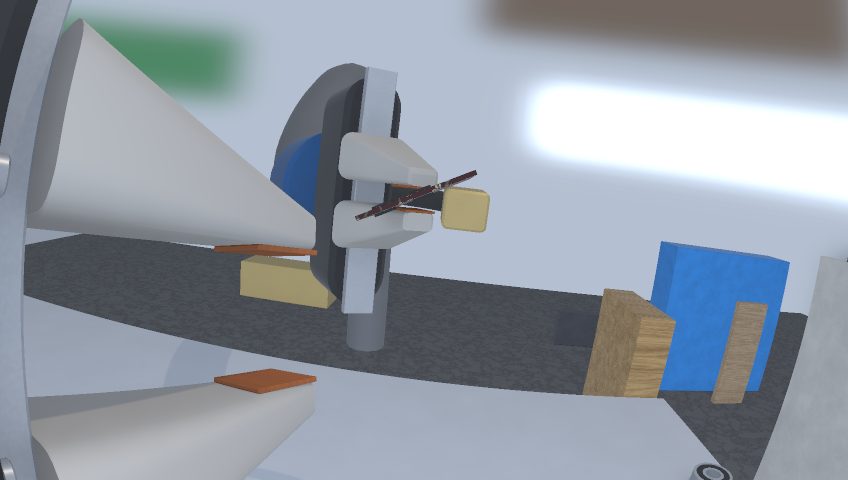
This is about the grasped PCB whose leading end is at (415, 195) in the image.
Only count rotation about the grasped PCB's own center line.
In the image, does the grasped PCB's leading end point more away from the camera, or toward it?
toward
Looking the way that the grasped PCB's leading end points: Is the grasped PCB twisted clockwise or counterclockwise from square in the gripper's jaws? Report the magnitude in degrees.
clockwise, 27.3°
